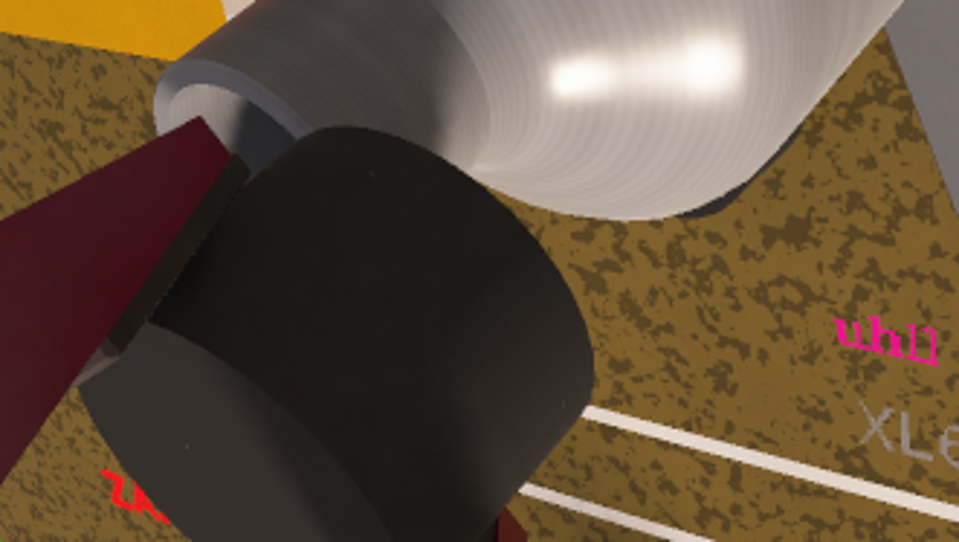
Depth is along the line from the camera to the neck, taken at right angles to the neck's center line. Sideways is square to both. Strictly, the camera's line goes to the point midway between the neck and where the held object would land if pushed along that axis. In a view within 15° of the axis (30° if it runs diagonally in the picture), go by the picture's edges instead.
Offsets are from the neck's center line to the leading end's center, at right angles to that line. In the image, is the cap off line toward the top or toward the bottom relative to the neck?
Toward the bottom
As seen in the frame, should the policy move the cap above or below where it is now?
Above
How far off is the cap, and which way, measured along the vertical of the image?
13.3 mm toward the bottom
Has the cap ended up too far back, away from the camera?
No
